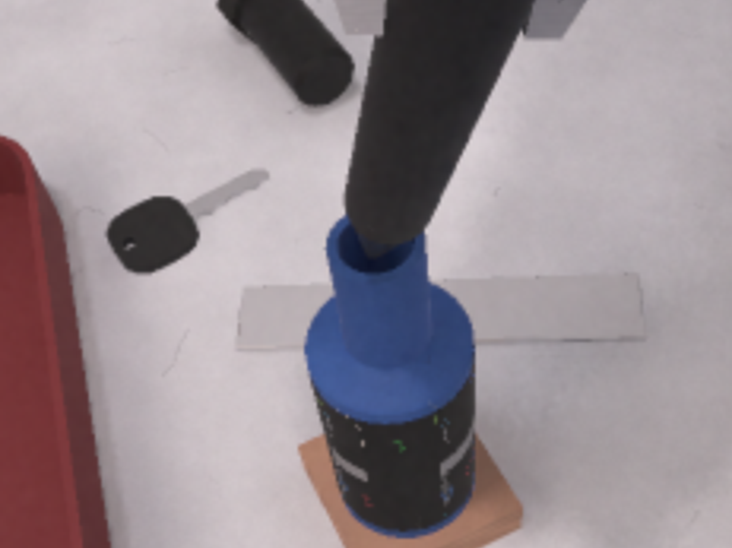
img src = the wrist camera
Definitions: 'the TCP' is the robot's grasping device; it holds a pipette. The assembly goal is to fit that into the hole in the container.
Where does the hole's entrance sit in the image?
(375, 243)
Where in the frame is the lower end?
(372, 251)
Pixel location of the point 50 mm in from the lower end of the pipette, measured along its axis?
(413, 128)
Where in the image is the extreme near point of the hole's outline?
(379, 273)
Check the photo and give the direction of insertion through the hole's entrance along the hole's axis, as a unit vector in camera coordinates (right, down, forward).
[0.11, 0.52, 0.85]
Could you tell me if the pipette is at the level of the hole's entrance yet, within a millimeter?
yes
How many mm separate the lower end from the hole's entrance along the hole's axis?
0.7 mm
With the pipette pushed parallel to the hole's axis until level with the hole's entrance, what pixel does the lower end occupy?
(373, 254)
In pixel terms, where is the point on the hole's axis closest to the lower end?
(375, 240)
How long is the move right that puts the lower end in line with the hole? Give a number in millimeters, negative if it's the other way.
0.6
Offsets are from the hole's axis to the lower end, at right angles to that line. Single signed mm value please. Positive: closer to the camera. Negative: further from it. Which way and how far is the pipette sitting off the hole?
2.3
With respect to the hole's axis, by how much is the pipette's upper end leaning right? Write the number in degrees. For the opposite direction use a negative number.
8
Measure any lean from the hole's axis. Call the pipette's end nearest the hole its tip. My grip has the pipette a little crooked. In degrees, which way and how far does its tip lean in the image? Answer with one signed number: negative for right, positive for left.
8°
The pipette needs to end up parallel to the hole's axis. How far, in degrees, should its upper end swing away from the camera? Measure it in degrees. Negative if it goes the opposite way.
25
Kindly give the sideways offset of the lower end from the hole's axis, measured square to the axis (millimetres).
2.4 mm
